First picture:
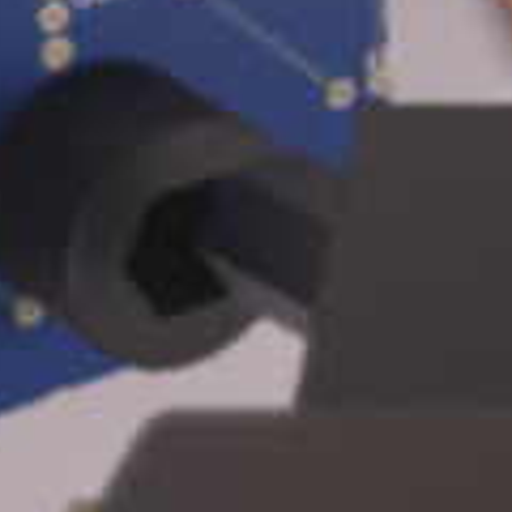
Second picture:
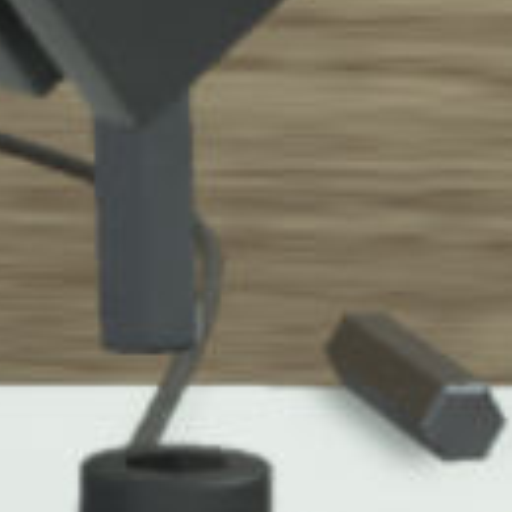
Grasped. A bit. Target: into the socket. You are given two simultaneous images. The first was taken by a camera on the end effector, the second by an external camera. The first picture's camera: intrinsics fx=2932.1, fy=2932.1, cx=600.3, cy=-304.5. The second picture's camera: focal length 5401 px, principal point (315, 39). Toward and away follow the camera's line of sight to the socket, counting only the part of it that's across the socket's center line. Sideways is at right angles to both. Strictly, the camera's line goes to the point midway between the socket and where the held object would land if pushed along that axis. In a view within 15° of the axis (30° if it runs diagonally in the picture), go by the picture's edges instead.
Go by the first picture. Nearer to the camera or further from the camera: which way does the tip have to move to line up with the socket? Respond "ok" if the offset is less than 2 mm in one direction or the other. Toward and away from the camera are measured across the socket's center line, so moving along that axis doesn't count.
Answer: Further
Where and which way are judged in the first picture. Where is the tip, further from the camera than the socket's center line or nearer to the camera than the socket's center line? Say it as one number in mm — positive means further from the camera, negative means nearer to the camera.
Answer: -3.4
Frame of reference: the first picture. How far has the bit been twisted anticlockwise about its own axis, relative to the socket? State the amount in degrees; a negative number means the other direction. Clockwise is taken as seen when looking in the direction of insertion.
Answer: -1.4
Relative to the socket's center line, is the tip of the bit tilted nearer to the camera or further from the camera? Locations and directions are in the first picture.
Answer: Further
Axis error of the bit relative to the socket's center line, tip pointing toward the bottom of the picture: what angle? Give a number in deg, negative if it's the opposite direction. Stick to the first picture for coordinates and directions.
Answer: 2.4
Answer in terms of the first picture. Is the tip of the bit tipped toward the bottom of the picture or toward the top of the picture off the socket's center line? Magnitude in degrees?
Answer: Down, 2.4°
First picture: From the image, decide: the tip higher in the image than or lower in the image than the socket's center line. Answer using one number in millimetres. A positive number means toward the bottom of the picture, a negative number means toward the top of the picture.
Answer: -3.6
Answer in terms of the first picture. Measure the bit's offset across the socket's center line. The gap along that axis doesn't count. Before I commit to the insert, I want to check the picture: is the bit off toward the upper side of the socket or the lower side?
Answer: It's off toward the upper side in the picture.
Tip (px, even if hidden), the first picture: (265, 223)
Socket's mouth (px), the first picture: (191, 246)
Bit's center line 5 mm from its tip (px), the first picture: (310, 247)
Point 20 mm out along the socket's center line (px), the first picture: (373, 371)
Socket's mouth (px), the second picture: (176, 462)
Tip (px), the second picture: (150, 348)
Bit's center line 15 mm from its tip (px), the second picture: (144, 173)
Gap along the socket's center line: 8.9 mm
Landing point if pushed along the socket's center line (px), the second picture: (148, 451)
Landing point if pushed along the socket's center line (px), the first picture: (187, 172)
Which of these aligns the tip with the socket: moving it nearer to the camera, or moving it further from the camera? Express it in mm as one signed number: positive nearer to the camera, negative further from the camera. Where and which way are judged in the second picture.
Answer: 4.4
